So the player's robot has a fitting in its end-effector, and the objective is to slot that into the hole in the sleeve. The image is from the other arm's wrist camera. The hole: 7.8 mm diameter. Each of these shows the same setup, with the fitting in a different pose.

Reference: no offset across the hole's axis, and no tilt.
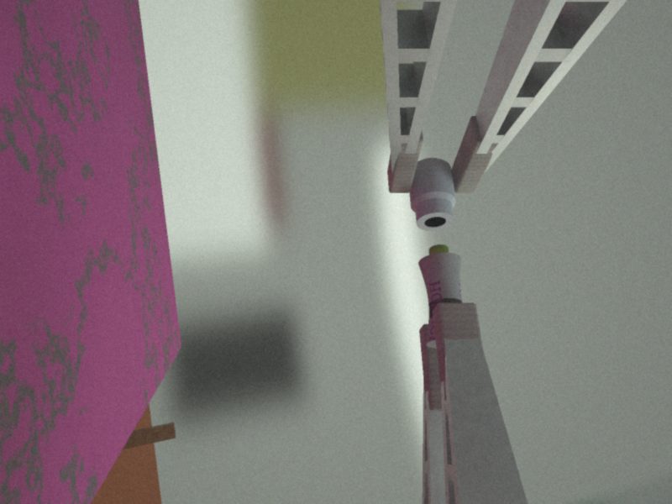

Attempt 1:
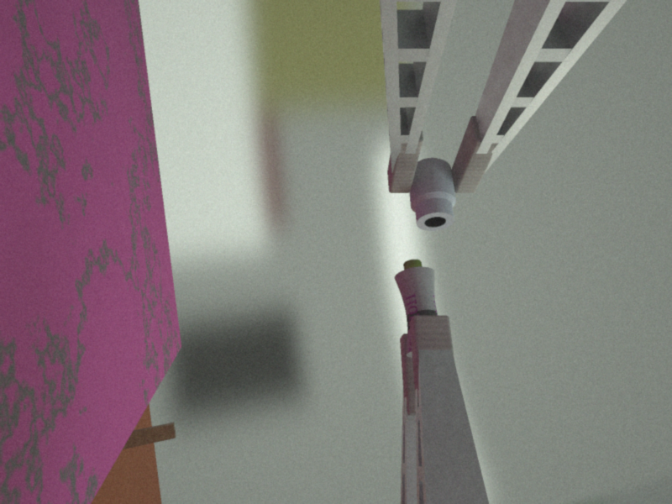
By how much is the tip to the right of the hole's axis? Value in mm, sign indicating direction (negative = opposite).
-9.8
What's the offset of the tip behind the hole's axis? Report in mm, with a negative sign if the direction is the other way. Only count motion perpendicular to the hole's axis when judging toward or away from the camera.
8.4

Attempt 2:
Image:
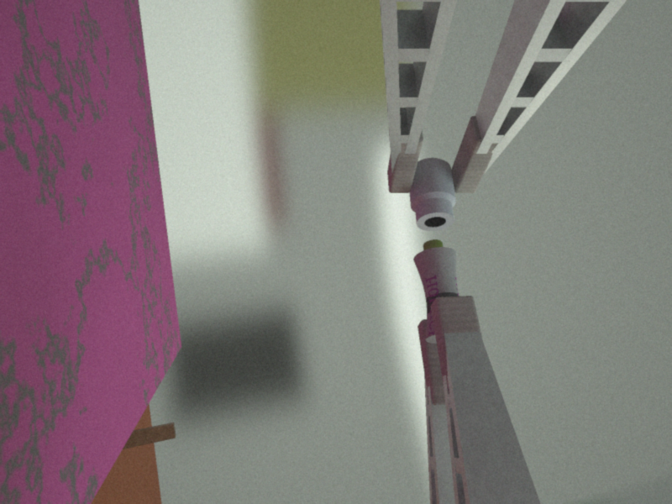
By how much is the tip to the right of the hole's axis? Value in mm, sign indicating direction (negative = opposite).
-1.8
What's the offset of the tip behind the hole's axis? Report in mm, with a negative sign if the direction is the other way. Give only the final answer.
-0.9

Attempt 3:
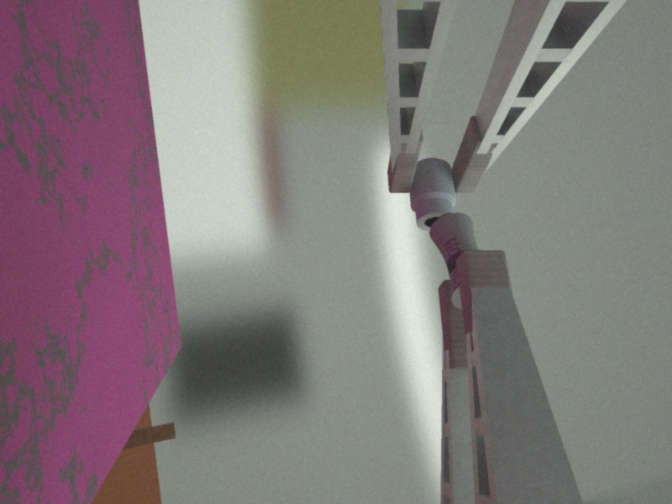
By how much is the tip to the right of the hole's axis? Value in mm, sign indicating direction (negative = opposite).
4.2
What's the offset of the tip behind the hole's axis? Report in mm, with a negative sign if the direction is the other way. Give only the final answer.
-4.4

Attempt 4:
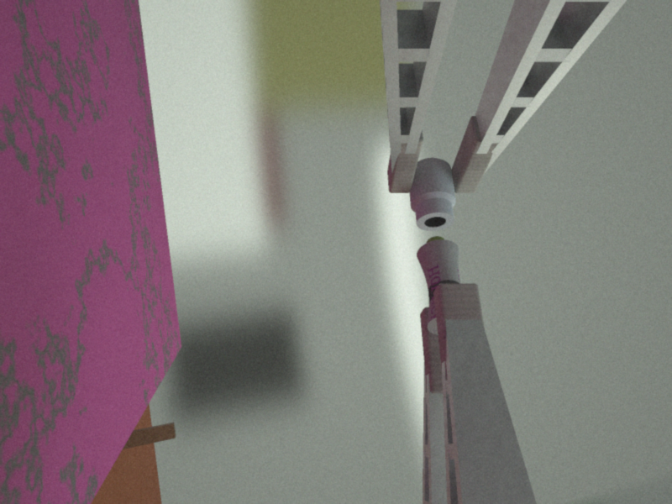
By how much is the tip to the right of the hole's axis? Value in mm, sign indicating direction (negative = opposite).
-0.7
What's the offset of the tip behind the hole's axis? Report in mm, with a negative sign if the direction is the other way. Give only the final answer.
2.7
